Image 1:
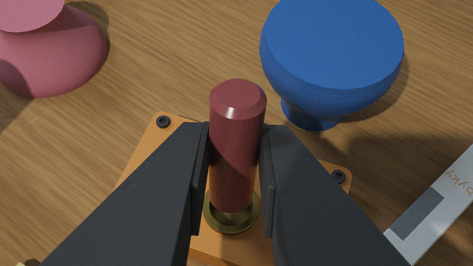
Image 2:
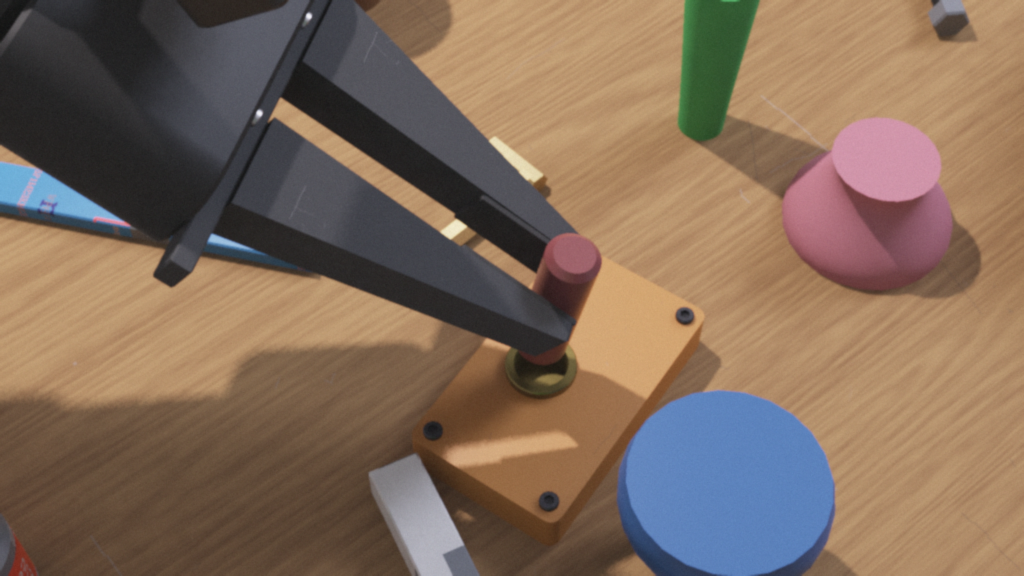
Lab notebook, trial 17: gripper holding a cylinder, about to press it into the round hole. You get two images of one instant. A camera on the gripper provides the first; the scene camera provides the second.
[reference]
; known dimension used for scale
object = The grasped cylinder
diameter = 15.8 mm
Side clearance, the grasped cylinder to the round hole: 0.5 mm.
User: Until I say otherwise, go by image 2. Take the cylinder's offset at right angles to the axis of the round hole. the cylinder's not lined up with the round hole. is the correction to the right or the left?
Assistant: to the right
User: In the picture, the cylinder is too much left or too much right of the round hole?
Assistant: Too much left
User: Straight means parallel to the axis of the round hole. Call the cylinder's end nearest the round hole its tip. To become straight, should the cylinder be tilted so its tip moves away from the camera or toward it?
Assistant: It should be tilted so its tip moves toward the camera.
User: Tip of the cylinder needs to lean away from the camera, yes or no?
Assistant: No
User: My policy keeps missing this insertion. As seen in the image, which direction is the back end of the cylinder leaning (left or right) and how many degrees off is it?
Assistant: Right, 9 degrees
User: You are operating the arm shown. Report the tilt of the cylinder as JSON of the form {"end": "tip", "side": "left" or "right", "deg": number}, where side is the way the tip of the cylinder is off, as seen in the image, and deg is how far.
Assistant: {"end": "tip", "side": "left", "deg": 9}
